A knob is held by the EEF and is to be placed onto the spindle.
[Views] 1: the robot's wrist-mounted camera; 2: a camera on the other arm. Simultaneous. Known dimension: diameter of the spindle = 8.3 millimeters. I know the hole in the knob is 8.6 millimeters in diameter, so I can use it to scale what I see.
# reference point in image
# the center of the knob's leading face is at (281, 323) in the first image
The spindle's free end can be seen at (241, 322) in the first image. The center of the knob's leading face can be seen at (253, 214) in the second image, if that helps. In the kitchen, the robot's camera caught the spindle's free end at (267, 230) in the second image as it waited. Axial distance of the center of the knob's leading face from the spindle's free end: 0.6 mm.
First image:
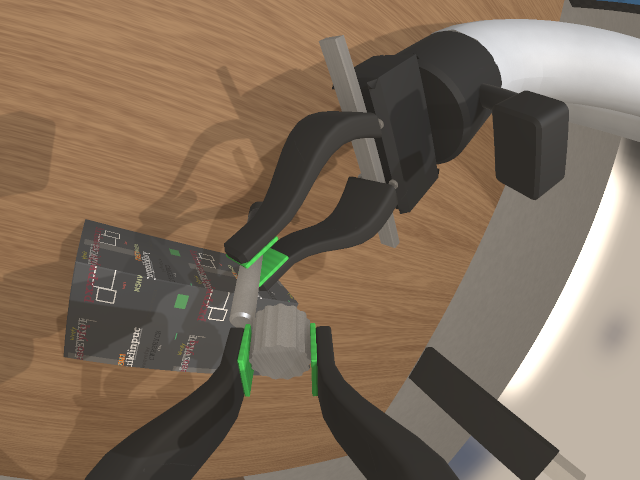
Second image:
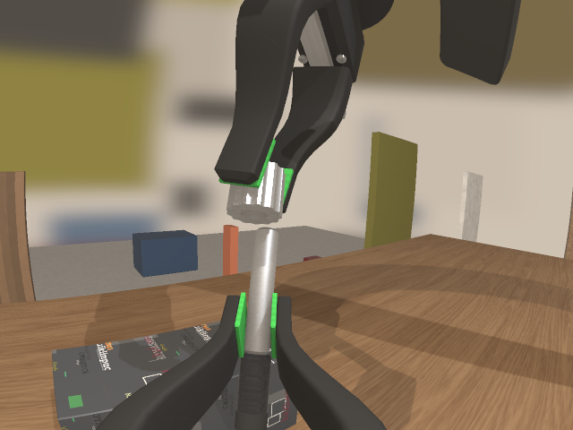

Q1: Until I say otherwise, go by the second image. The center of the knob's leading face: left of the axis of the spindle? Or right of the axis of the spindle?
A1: left
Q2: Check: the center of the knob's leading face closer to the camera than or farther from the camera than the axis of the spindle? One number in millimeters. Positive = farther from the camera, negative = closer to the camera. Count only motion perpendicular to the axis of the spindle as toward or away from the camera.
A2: -12.1
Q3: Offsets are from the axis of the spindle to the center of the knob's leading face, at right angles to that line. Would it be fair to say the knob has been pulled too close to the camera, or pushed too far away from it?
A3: pulled
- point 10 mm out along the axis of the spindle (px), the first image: (238, 347)
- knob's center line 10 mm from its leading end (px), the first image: (280, 348)
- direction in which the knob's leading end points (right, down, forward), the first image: [-0.04, -0.59, 0.81]
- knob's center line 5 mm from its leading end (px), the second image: (255, 200)
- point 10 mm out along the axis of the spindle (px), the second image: (269, 204)
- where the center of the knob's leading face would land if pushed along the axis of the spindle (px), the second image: (253, 216)
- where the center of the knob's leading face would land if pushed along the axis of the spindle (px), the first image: (281, 321)
